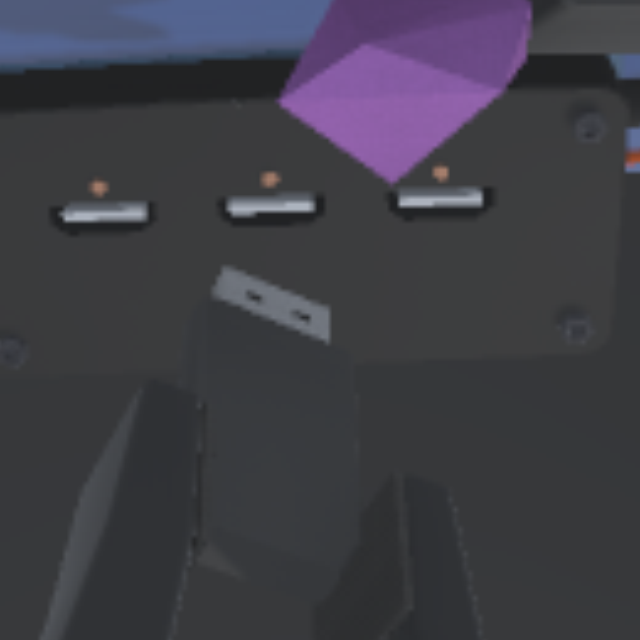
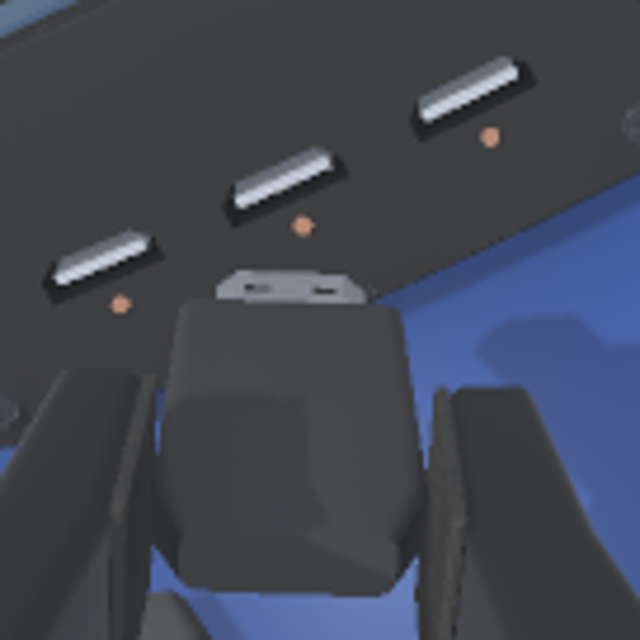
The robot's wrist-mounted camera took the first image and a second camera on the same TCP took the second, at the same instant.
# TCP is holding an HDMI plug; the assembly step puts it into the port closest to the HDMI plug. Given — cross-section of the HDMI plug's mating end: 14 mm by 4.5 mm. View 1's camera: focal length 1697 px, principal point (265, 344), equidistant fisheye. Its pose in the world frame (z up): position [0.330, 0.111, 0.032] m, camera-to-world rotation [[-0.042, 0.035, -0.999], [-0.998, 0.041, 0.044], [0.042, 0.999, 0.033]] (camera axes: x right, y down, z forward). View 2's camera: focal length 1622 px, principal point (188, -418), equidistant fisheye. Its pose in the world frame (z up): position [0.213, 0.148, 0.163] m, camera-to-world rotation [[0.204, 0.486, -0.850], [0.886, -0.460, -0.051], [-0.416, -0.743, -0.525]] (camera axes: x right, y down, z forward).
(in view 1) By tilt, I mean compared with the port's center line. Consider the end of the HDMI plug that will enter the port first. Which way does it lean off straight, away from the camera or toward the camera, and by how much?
Away from the camera, 2°
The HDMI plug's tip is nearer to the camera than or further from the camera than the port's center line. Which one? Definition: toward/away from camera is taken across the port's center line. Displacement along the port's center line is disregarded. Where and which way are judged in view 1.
nearer
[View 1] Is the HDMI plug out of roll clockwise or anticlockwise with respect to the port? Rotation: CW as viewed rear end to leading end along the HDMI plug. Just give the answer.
clockwise
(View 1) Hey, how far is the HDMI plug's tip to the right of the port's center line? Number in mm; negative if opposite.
-0.3
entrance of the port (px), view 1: (271, 211)
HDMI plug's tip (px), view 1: (269, 300)
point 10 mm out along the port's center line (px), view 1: (272, 253)
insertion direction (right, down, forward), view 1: [0.00, -0.61, 0.80]
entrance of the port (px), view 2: (282, 185)
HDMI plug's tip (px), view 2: (290, 292)
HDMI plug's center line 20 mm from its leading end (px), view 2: (289, 389)
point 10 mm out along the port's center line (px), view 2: (279, 217)
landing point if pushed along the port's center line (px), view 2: (295, 206)
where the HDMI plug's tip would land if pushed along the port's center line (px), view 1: (269, 193)
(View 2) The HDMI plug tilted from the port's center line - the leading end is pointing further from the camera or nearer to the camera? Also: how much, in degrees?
1° nearer
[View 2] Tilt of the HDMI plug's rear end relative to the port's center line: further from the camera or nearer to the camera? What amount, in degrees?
1° further
